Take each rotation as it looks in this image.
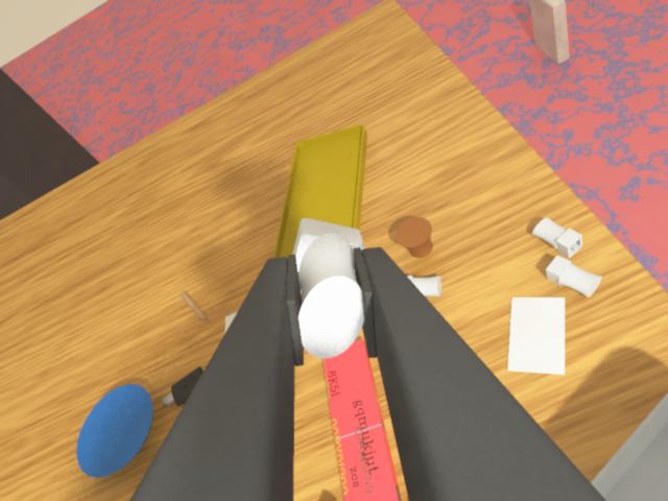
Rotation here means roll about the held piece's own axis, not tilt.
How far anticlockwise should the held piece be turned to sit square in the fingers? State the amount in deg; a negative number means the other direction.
19
